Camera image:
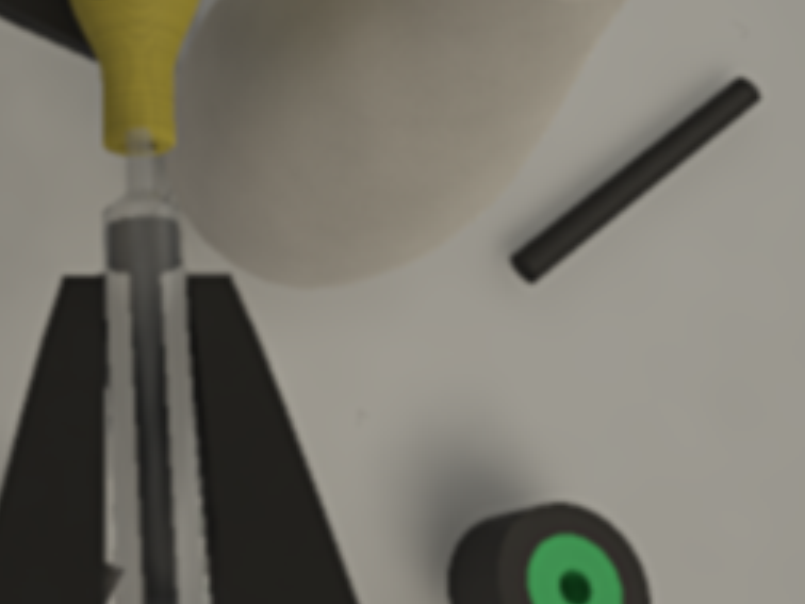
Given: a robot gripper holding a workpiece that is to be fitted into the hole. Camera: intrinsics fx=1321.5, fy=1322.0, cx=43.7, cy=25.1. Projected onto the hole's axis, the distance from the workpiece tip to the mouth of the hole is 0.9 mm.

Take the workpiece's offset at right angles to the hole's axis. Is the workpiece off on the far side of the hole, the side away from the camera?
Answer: No

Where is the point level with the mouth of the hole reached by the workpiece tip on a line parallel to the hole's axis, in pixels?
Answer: (138, 126)

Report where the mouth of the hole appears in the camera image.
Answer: (139, 146)

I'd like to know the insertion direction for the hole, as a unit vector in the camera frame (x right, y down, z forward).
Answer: [0.01, -0.92, 0.39]

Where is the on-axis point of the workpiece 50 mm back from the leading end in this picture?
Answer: (154, 478)

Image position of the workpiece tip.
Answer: (138, 131)

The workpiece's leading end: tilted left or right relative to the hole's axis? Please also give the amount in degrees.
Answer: left, 1°
